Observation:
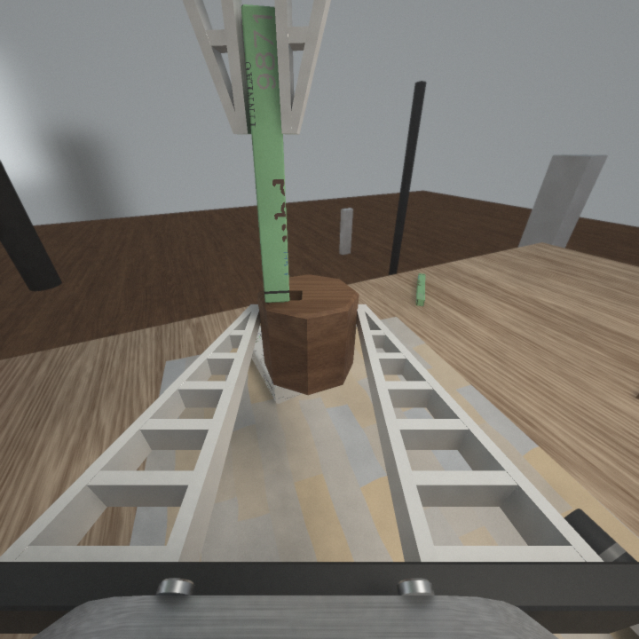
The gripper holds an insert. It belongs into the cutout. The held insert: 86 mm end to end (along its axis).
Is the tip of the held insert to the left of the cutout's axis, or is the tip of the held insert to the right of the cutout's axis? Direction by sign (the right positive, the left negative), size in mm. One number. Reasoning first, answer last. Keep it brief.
Tip at (277, 298), cutout at (290, 294)
Gap along the axis ≈ 0.6 mm
Pushed straight in, it lands at (277, 299)
Its miss has a component of 13.1 px to the left
Scale that way ≈ 2.37 px/mm
Offset = 13.1 / 2.37 = 5.5 mm
=> -5.5

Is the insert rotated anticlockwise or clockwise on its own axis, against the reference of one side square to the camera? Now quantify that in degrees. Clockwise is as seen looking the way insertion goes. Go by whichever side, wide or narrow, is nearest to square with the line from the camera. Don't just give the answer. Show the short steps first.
Across its tip, its midline runs from (266, 298) to (287, 297)
Square to the camera, that would run from (266, 298) to (287, 297)
So it's rolled about 0°
=> 0 degrees

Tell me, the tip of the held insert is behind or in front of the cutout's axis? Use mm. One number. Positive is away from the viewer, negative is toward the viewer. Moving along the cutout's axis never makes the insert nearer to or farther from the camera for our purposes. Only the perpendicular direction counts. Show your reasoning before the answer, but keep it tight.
Tip at (277, 298), cutout at (290, 294)
Gap along the axis ≈ 0.6 mm
Pushed straight in, it lands at (277, 299)
Its miss has a component of 4.0 px toward the viewer
Scale that way ≈ 0.99 px/mm
Offset = 4.0 / 0.99 = 4.0 mm
=> -4.0

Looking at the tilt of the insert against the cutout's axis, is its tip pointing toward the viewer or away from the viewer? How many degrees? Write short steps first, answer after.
If it were straight, the insert would be seen about 65° from end-on
It's seen about 68° from end-on
Its tail end leans 68 - 65 = 3° away from the viewer, so its tip points toward the viewer
=> toward, 3 degrees

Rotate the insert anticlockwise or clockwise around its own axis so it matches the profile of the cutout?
clockwise

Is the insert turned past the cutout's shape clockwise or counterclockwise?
counterclockwise

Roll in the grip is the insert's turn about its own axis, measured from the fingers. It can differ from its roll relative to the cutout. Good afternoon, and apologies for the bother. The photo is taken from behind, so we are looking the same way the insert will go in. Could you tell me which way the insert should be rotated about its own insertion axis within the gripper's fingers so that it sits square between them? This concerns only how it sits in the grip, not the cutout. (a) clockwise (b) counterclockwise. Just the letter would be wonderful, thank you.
a

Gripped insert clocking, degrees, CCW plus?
+14°
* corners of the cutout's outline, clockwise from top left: (279, 290), (302, 290), (301, 299), (277, 299)
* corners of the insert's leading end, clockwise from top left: (266, 294), (287, 293), (288, 301), (266, 302)
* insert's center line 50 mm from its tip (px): (268, 161)
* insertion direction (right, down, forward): [0.00, 0.88, 0.48]
